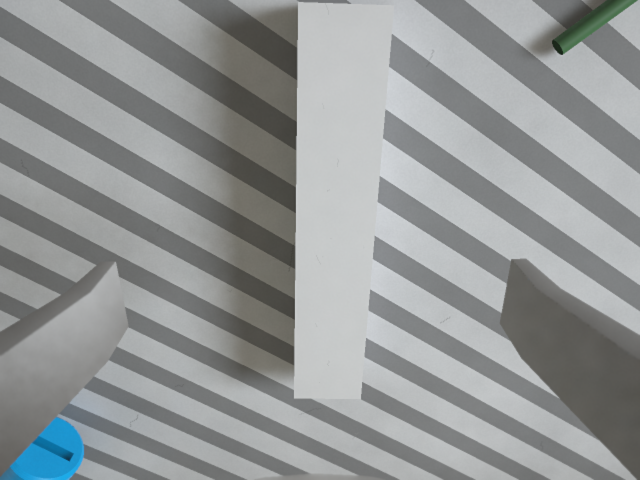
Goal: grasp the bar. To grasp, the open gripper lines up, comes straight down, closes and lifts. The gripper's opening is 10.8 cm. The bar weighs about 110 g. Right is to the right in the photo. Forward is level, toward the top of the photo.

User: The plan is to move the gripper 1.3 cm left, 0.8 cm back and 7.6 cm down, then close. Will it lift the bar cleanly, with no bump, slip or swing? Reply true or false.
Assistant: true

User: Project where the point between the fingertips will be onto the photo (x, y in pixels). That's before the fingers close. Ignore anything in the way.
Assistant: (283, 219)
